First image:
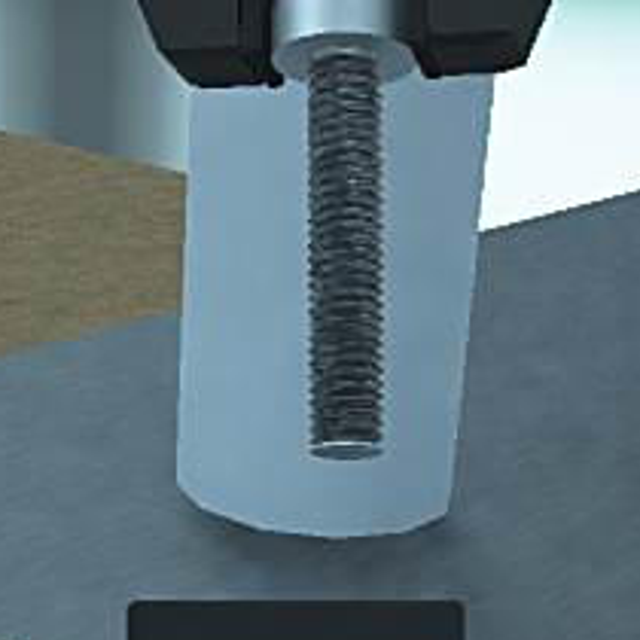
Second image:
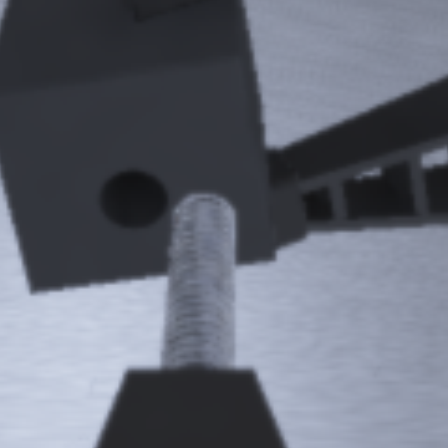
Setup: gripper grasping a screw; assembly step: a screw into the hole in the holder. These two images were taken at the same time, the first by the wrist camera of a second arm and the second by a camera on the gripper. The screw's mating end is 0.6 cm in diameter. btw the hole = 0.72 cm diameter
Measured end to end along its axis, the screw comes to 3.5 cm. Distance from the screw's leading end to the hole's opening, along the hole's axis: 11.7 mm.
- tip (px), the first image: (346, 453)
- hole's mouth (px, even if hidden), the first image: (279, 610)
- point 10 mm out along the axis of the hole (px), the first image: (279, 488)
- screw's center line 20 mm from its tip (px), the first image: (345, 197)
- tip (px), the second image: (204, 218)
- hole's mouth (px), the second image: (133, 199)
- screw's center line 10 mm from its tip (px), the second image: (200, 298)
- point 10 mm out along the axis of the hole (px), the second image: (128, 268)
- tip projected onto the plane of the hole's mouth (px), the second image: (203, 140)
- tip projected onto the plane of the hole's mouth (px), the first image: (347, 604)
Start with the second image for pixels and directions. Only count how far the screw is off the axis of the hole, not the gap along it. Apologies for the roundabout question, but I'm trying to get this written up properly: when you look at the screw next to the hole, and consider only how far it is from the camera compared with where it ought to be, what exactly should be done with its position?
Move it farther from the camera
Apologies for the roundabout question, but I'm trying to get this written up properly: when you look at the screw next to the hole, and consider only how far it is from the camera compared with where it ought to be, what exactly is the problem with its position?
It's too close to the camera
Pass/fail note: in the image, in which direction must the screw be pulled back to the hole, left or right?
Left
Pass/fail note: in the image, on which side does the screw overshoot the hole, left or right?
Right
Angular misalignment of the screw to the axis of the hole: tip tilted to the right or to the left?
right
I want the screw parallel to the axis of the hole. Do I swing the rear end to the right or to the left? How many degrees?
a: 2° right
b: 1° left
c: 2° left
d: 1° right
a
